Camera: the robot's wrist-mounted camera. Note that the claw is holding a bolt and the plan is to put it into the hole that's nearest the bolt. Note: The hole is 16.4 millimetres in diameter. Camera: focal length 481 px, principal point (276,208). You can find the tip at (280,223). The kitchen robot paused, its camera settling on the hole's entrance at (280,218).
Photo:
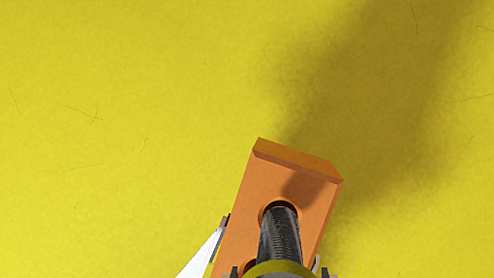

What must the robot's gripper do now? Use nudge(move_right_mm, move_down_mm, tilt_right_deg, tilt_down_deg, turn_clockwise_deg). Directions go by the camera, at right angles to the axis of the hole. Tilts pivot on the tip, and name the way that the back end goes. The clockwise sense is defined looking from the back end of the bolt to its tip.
nudge(0.0, 0.0, 0, 0, 0)
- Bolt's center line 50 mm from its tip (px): (279,262)
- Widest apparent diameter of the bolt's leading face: 33 px
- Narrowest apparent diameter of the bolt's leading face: 32 px
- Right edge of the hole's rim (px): (298,218)
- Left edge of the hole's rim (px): (262,218)
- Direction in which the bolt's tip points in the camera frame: [0.01, -0.23, 0.97]
